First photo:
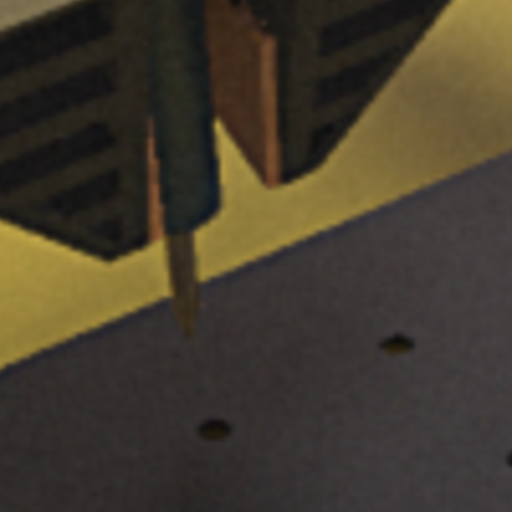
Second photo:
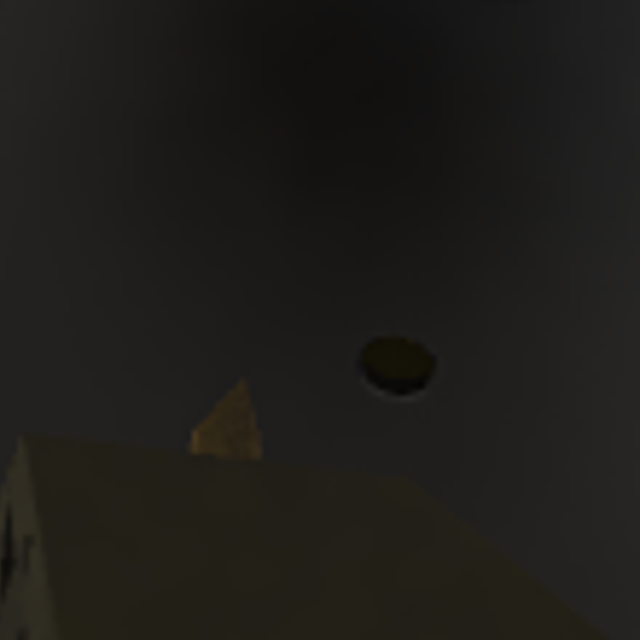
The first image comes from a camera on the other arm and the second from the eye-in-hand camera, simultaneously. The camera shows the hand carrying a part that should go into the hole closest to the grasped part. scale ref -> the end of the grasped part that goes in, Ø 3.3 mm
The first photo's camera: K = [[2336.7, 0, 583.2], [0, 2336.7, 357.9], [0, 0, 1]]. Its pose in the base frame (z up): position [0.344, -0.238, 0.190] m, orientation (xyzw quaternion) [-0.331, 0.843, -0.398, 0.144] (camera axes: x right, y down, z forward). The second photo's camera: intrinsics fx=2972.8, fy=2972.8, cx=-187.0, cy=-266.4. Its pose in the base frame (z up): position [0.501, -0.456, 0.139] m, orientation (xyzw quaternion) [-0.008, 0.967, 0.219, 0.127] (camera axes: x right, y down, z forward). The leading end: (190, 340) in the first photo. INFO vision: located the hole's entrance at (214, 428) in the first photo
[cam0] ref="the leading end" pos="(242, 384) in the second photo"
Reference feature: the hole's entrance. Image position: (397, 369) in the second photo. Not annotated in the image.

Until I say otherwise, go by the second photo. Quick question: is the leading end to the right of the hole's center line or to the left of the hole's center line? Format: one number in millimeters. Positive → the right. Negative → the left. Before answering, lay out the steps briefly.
Leading end at (242, 384), hole at (397, 369)
Gap along the axis ≈ 7.1 mm
Pushed straight in, it lands at (259, 301)
Its miss has a component of 146.9 px to the left
Scale that way ≈ 19.74 px/mm
Offset = 146.9 / 19.74 = 7.4 mm
So: -7.4
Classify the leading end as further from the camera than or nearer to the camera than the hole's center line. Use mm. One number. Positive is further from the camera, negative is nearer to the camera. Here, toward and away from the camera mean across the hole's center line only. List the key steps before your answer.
The second photo: leading end at (242, 384), hole at (397, 369)
The first photo: leading end at (190, 340), hole at (214, 428)
Let g be the gap along the axis, d the offset away from the second photo's camera, and s the offset to the right in the second photo
s ≈ -7.4 mm
In the second photo it looks 2.0 mm out along the axis: 0.6 g + 0.8 d + 0.03 s = 2.0
In the first photo it looks 10.4 mm out along the axis: 0.75 g - 0.34 d - 0.56 s = 10.4
Solving: g = 7.2 mm, d = -2.6 mm
So: -2.6
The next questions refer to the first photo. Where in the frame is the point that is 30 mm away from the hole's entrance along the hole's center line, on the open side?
(191, 217)
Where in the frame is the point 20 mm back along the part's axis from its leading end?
(174, 194)
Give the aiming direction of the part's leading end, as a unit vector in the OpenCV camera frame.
[-0.02, 0.79, 0.61]
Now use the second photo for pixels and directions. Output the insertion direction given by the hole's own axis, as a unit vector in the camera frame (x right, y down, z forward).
[0.25, -0.42, 0.87]
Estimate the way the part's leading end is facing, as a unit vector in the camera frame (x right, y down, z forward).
[0.28, -0.39, 0.87]
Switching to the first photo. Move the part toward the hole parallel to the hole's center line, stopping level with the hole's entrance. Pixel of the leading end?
(195, 386)
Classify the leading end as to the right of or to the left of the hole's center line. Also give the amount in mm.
1.7 mm left
